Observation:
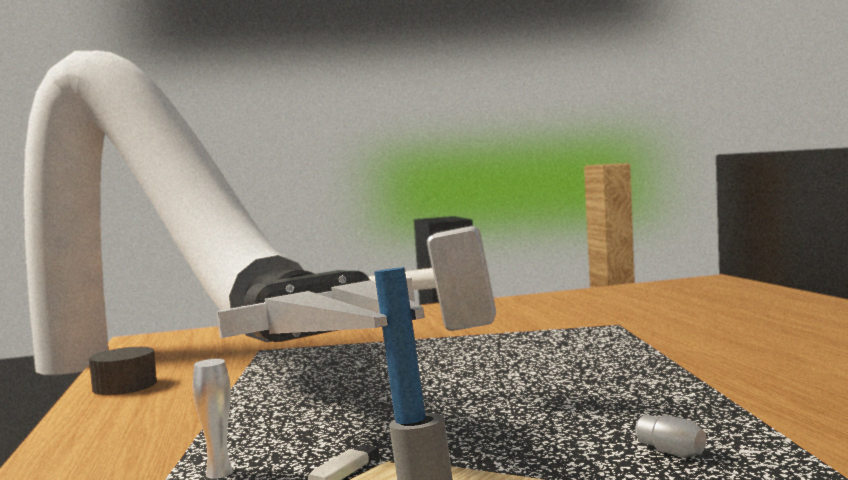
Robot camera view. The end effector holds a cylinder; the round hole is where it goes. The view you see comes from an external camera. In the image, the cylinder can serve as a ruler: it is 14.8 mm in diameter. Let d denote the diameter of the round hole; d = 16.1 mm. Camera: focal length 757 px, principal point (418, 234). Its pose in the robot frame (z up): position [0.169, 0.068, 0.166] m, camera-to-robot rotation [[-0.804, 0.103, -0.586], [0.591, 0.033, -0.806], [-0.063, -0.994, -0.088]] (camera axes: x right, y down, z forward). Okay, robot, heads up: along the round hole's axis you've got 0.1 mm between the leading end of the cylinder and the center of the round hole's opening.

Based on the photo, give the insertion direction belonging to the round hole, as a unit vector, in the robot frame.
[-0.02, 0.10, -0.99]
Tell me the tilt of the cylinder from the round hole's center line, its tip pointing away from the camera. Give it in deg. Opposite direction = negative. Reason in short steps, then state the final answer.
If it were straight, the cylinder would be seen about 75° from end-on
It's seen about 75° from end-on
Its back end leans 75 - 75 = 0°
So: 0
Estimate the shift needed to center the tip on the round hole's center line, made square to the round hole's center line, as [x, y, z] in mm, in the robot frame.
[-0.1, 4.7, 0.5]
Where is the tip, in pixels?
(410, 419)
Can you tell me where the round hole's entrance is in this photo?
(416, 420)
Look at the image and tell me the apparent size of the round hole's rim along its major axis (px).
34
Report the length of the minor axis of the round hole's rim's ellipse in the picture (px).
9
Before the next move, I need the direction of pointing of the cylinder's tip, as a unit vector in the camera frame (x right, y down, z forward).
[0.14, 0.99, 0.02]
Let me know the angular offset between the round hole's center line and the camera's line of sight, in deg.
75
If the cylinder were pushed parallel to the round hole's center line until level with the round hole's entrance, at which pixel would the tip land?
(410, 419)
